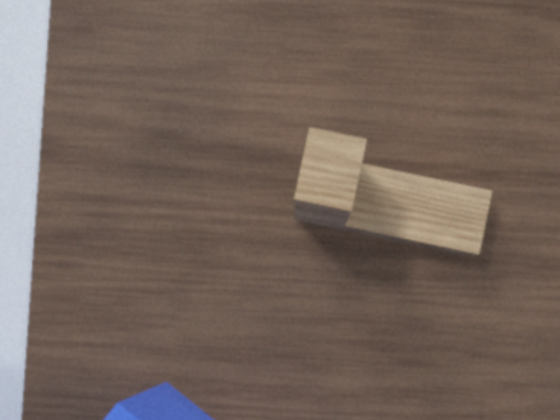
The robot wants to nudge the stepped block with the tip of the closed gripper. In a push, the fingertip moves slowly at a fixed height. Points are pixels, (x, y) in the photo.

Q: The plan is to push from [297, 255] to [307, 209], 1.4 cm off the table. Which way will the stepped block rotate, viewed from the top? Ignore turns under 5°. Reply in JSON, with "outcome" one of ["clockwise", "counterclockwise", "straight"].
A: {"outcome": "clockwise"}
